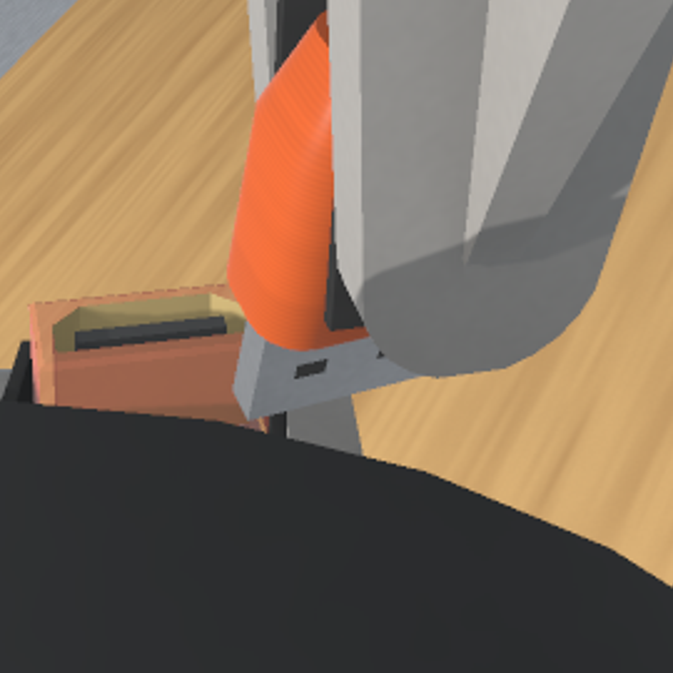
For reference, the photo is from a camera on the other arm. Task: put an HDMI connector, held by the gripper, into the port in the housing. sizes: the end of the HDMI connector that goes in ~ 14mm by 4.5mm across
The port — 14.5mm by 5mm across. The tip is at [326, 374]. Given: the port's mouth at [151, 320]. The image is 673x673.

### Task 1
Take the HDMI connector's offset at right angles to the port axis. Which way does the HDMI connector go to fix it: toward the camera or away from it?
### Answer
Away from the camera, 5.8 mm.
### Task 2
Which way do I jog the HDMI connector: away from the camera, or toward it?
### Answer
away
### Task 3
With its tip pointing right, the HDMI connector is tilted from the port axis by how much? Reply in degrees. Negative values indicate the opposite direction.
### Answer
-5
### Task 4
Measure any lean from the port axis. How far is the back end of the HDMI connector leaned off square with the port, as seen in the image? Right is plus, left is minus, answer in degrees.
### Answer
5°
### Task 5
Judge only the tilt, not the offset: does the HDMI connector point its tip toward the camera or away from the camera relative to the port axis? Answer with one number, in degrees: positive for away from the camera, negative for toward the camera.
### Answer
+9
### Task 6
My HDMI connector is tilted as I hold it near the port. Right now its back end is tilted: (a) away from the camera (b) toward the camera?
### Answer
b
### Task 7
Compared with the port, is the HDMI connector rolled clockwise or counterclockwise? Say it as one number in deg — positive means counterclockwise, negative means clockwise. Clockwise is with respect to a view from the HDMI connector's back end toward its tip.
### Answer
+11
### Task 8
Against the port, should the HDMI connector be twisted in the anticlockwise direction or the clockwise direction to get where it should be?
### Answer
clockwise
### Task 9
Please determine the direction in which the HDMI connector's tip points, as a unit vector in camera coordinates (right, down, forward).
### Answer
[-0.12, 0.75, 0.65]
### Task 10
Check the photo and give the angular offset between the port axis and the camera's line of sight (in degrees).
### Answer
52°
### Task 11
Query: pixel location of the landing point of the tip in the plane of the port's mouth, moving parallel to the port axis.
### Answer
[326, 383]
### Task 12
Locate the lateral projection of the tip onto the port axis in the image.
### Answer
[151, 312]
